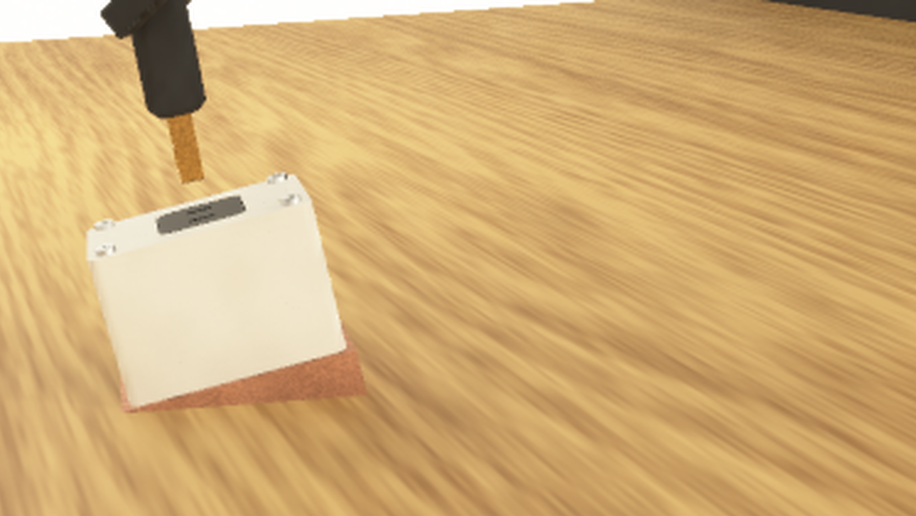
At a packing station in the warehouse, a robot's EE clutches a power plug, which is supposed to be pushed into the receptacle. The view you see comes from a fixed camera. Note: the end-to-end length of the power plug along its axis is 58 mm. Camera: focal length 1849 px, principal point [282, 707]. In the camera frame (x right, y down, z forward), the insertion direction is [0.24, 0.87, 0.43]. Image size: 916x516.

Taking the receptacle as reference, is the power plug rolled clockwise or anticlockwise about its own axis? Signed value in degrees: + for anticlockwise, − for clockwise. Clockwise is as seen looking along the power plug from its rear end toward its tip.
+1

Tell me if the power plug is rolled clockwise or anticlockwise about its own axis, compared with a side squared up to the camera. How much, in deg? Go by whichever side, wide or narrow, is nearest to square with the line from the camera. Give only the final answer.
anticlockwise, 3 degrees
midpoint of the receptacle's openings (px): [200, 214]
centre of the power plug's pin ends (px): [191, 176]
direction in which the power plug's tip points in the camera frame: [0.18, 0.85, 0.49]
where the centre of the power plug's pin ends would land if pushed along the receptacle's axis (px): [202, 219]
